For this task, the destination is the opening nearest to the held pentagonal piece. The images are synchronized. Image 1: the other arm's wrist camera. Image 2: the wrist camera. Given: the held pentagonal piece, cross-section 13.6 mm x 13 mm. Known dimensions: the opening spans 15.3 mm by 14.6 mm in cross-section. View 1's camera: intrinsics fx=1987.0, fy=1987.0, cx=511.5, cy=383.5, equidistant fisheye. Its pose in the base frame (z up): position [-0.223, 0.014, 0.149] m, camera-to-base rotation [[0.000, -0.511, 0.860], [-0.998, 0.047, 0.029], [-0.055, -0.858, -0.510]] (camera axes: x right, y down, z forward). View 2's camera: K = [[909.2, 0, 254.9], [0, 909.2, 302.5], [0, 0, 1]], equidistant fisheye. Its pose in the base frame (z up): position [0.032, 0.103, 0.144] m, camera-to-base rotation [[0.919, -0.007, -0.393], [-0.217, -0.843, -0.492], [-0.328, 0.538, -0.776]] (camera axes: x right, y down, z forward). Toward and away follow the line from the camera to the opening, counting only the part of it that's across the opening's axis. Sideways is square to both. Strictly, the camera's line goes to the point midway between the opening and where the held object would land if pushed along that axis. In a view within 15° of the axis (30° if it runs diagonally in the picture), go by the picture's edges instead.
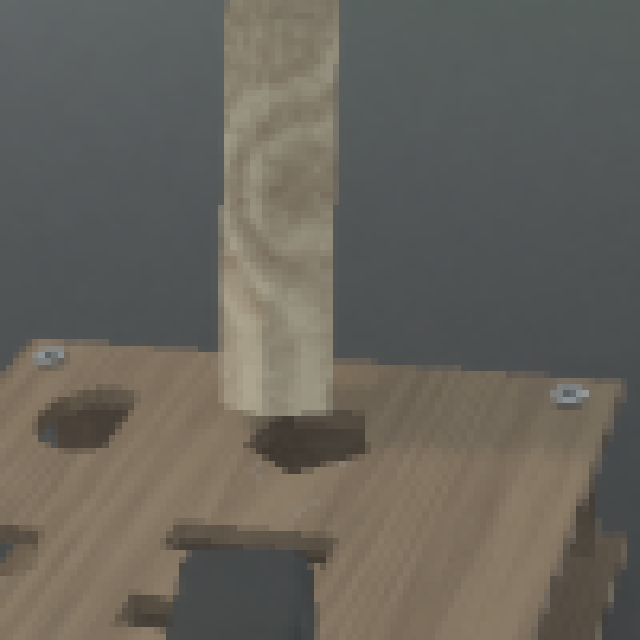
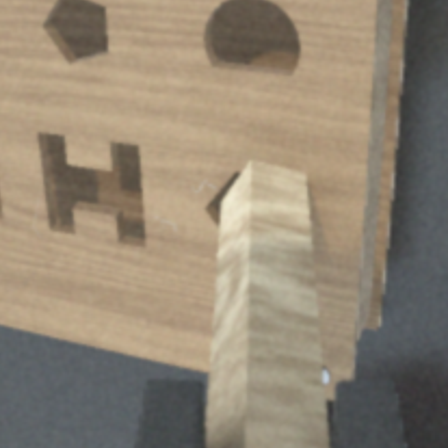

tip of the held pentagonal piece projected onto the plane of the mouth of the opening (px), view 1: (282, 419)
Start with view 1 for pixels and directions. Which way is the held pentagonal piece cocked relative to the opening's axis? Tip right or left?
left
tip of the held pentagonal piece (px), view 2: (268, 199)
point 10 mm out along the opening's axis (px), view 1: (302, 364)
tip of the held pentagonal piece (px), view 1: (280, 403)
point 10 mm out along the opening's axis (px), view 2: (229, 247)
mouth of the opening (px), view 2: (251, 216)
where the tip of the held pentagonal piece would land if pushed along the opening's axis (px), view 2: (273, 193)
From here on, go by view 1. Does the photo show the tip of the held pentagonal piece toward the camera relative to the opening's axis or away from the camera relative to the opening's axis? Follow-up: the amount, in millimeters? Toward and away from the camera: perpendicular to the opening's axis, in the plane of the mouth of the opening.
away, 5.1 mm
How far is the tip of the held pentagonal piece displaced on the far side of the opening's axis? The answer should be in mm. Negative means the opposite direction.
+5.1
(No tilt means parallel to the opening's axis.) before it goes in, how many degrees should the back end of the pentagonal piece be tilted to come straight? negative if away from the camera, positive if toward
+17°
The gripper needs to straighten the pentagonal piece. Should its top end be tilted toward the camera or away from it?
toward
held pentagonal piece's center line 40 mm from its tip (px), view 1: (285, 69)
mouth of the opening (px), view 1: (311, 437)
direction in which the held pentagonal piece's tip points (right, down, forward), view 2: [0.00, -0.58, 0.81]
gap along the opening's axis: 2.2 mm
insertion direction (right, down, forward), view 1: [0.06, 0.86, 0.51]
